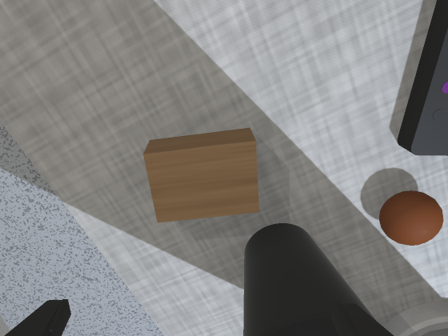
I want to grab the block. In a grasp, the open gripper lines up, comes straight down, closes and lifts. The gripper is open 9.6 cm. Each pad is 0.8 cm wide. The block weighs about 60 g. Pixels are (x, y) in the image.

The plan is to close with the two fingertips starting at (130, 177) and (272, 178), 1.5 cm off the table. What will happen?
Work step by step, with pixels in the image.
Way in: clear.
The fingers overlap it by 1.5 cm from their tips.
Width at the pads: 6.9 cm
Once gripped, the pads press on it about 5° from head-on.
Weight: about 60 g
Center of mass: (203, 175), 0.2 cm horizontally from the middle of where it's gripped
The pads can hold that.
Answer: It's held firmly, and lifts cleanly.
